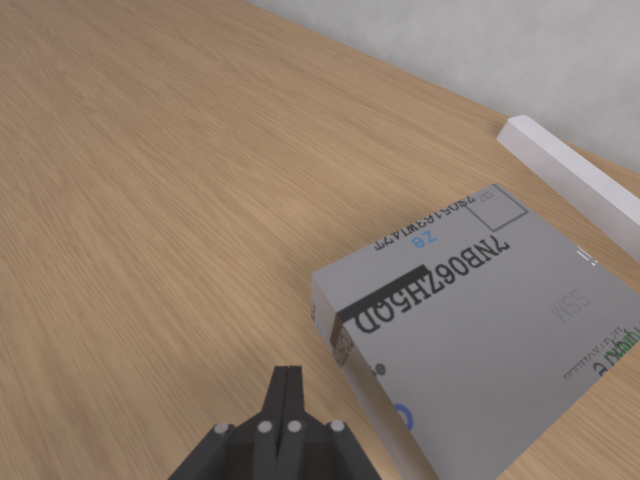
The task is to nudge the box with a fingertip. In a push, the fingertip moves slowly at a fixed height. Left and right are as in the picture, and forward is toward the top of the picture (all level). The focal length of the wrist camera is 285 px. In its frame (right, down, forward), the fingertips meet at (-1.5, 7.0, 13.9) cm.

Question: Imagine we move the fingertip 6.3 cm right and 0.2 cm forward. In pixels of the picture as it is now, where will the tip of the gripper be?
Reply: (414, 378)

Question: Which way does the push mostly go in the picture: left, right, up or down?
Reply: right

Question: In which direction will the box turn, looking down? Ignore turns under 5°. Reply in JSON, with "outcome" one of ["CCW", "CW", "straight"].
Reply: {"outcome": "CCW"}
